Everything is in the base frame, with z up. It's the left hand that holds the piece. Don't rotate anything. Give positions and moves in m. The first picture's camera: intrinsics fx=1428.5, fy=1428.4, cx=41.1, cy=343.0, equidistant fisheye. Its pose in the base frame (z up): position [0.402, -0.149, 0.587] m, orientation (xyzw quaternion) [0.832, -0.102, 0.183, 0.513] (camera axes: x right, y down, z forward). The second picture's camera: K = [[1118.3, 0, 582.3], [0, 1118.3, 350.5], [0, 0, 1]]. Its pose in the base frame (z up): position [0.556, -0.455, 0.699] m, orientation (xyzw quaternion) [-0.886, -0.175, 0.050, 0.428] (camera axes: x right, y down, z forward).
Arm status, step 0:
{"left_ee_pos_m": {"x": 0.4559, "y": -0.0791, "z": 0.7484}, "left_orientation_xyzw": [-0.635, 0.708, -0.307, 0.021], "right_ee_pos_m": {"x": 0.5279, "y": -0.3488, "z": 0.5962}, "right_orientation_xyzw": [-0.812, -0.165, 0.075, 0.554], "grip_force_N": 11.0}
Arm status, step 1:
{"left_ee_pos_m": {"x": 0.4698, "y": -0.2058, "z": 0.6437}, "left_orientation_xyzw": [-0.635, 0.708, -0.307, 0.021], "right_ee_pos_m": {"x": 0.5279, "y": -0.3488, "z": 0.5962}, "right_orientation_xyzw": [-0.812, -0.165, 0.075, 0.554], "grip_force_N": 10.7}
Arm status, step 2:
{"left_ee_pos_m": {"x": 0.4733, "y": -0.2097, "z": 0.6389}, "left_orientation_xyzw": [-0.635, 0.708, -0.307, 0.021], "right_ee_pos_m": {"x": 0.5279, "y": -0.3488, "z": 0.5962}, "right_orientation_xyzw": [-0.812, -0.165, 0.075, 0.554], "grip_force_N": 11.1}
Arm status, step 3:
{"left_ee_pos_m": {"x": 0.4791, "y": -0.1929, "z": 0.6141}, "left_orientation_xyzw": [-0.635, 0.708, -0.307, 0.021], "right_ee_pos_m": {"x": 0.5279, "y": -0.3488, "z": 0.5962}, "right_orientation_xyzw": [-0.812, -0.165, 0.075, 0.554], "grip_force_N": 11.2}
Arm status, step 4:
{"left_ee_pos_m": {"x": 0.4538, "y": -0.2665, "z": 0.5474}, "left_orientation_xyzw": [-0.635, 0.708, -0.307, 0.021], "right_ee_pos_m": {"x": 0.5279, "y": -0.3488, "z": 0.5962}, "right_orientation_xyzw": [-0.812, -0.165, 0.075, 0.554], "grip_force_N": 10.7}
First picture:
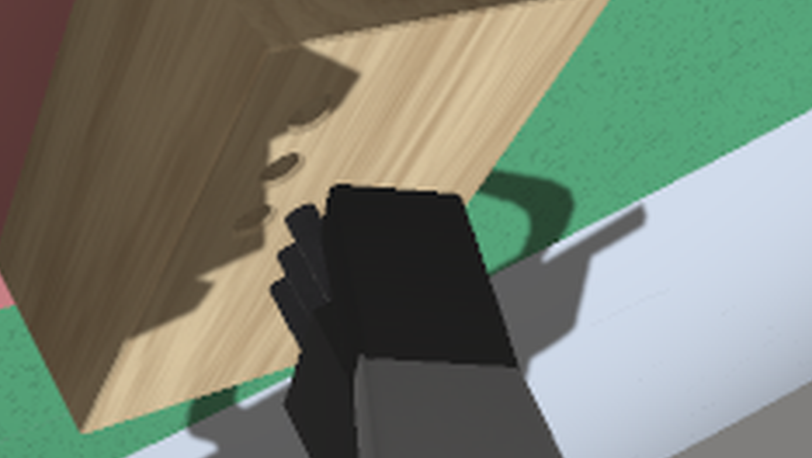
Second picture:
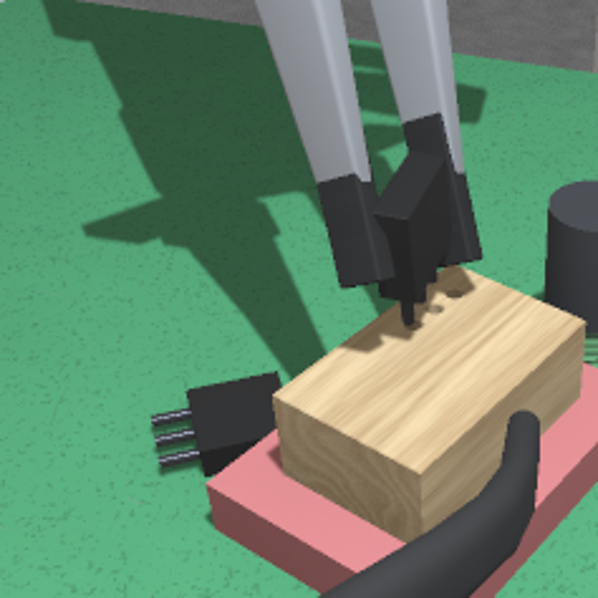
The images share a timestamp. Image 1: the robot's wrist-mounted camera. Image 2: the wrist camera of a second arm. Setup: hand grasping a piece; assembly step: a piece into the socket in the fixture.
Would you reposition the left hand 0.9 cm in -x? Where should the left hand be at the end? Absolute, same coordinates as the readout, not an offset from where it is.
{"x": 0.4448, "y": -0.2665, "z": 0.5474}
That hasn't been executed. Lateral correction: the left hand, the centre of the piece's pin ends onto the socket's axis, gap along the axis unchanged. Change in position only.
{"x": 0.0011, "y": 0.0050, "z": 0.0000}
